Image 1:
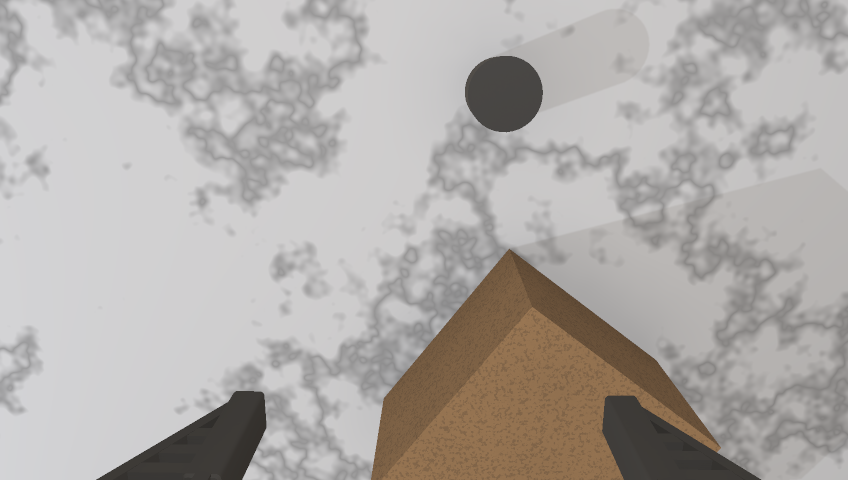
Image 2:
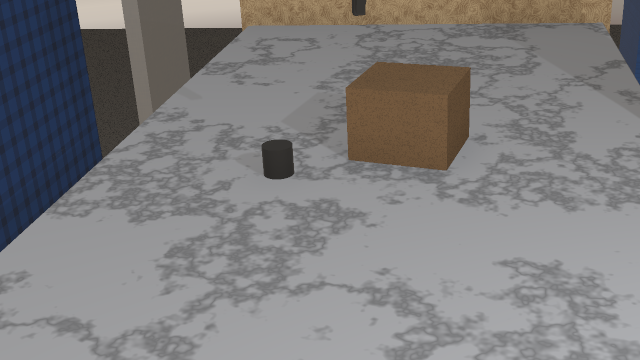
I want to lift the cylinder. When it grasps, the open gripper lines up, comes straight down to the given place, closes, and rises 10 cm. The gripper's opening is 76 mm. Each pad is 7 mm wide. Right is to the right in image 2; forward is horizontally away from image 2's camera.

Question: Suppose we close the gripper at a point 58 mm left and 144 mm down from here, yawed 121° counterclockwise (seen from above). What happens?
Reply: It slips out as the fingers close.
